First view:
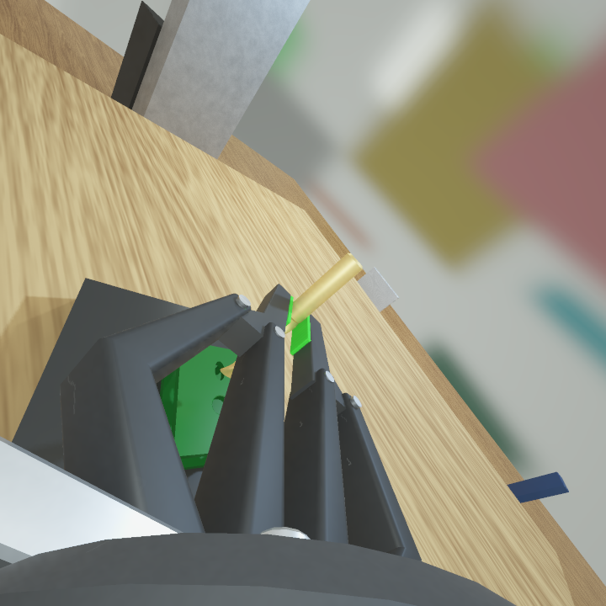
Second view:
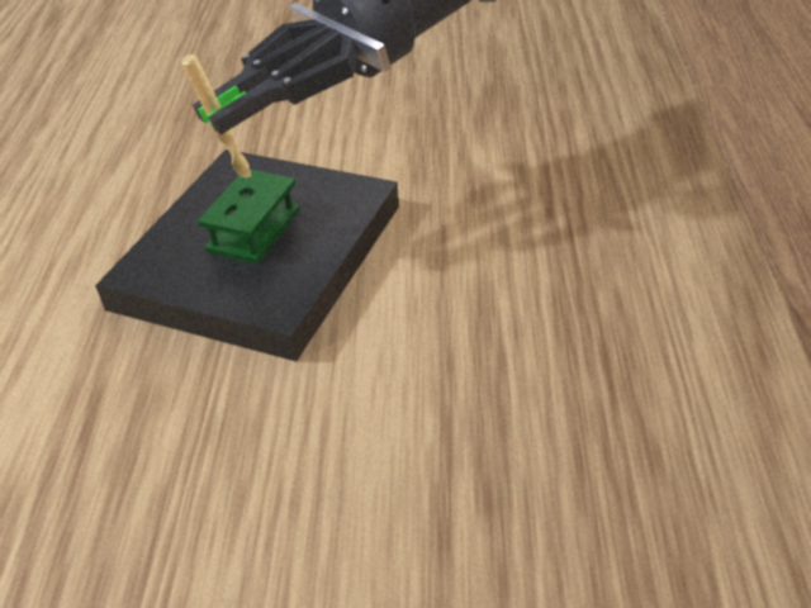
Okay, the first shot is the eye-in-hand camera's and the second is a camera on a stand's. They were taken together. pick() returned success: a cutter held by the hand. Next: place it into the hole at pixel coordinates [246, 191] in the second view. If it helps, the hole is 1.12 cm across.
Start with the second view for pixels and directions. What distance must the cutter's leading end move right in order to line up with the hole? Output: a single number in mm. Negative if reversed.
-1.3

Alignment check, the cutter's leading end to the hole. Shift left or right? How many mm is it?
Left, 1.3 mm

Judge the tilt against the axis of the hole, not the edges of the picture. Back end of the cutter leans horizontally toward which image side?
Left

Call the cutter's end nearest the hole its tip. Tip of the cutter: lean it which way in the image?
Left

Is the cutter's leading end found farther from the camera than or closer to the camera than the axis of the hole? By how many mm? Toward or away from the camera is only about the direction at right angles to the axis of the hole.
Closer, 11.3 mm

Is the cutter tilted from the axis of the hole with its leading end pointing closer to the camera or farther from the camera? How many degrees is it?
Farther, 1°
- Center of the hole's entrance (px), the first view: (221, 404)
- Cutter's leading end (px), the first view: (227, 373)
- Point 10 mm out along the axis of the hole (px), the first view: (230, 397)
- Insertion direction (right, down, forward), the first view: [-0.66, 0.60, 0.45]
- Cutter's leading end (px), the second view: (245, 174)
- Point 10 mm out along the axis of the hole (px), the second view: (244, 180)
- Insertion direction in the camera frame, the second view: [0.06, 0.73, 0.68]
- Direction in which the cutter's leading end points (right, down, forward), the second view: [0.25, 0.66, 0.71]
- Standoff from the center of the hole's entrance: 21.7 mm
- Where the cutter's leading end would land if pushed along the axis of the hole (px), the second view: (250, 200)
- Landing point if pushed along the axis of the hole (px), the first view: (209, 390)
